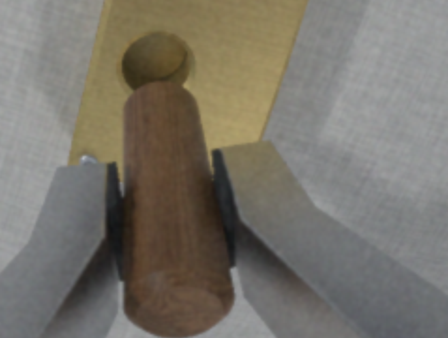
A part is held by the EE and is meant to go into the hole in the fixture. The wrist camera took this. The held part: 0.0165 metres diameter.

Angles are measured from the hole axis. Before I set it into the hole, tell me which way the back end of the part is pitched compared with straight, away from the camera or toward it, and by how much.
Away from the camera by 7°
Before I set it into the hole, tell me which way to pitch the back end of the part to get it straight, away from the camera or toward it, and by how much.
Toward the camera by 7°
